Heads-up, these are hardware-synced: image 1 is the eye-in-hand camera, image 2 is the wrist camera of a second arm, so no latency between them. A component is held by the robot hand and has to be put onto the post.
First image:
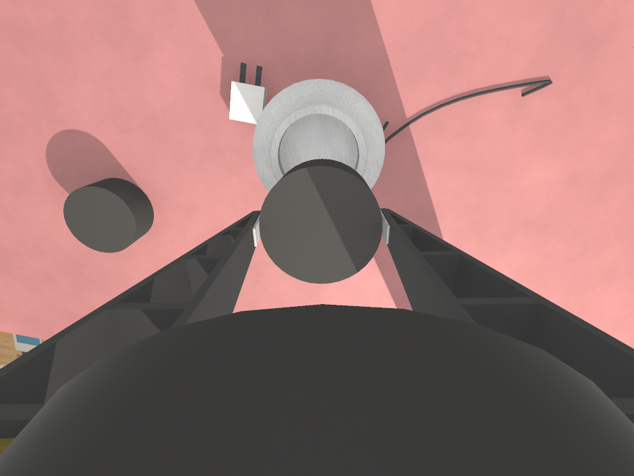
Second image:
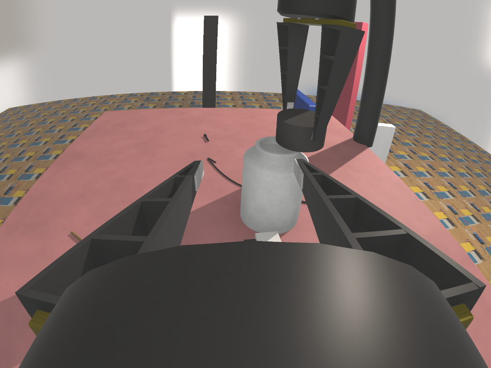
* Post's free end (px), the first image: [318, 157]
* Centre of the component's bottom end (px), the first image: [322, 211]
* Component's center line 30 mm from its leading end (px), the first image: [320, 228]
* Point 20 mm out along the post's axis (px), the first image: [318, 164]
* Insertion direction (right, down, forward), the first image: [0.01, -0.39, 0.92]
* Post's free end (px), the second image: [278, 145]
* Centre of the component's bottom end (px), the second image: [299, 140]
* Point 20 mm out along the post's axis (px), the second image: [280, 128]
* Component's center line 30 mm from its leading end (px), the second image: [302, 117]
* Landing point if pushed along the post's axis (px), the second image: [299, 142]
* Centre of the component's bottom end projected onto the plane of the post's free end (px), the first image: [322, 210]
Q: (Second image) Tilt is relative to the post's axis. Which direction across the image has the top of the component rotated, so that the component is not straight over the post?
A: Left
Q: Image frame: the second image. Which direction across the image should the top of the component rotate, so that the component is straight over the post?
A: Right
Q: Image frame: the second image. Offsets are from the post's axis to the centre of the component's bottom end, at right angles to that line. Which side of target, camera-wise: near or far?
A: Far.
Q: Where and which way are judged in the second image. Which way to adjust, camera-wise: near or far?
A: Near.
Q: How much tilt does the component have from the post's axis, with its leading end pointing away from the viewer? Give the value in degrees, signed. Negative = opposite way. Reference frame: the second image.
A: 3
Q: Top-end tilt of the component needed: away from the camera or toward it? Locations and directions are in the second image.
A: The top end needs tilting 3° away from the camera.
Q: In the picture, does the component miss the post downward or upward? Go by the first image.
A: It misses downward in the picture.
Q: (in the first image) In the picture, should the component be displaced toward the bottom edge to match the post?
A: No
